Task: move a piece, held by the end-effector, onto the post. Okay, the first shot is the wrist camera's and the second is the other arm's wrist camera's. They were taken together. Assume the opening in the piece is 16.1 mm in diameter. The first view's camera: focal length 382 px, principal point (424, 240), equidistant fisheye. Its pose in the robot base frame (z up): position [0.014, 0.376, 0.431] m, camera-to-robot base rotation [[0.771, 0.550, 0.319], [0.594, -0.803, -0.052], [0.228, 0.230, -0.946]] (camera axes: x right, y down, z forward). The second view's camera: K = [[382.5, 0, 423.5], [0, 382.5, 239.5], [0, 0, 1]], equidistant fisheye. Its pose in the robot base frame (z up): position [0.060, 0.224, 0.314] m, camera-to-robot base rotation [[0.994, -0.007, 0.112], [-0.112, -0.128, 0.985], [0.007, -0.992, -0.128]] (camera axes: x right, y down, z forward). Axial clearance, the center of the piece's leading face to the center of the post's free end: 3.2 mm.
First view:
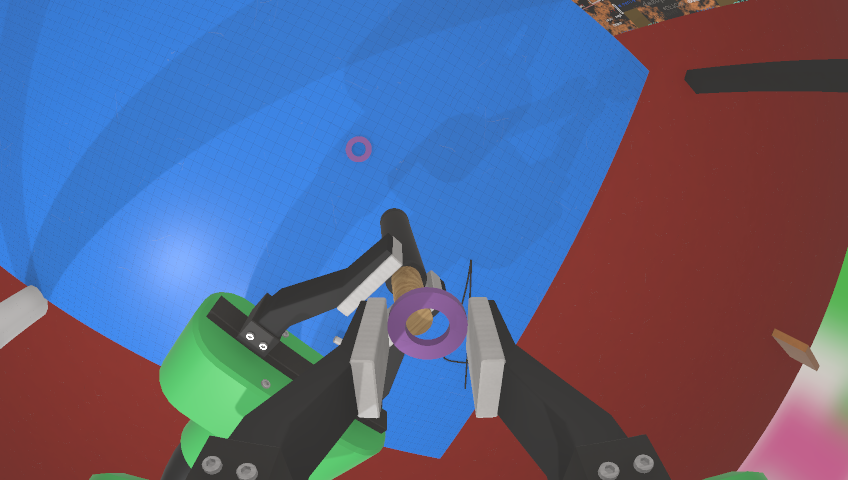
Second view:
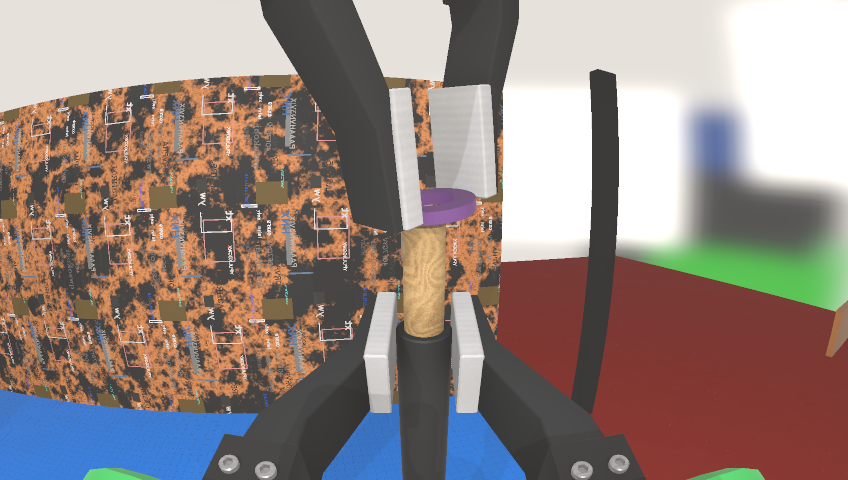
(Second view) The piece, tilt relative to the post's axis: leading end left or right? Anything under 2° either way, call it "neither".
right

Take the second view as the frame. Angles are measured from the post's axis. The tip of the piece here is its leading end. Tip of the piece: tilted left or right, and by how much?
Right by 5.1°

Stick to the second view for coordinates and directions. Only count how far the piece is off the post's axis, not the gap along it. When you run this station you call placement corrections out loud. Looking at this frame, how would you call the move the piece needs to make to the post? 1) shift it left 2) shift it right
1

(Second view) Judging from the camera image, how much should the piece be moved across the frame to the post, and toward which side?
2.4 mm toward the left

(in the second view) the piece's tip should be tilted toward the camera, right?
yes

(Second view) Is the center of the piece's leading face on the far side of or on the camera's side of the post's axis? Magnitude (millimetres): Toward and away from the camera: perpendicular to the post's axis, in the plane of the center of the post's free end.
far side, 3.8 mm

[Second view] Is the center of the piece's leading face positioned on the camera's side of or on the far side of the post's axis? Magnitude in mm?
far side, 3.8 mm
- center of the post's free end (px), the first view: (414, 320)
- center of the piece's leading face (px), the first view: (427, 321)
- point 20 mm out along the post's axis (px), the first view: (421, 351)
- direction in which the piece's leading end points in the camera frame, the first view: [0.01, -0.33, 0.94]
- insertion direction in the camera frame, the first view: [-0.13, -0.32, 0.94]
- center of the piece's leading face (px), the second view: (431, 211)
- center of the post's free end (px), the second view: (424, 223)
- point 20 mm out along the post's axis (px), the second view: (424, 159)
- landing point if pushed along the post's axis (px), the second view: (431, 221)
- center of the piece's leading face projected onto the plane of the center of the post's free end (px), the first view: (426, 317)
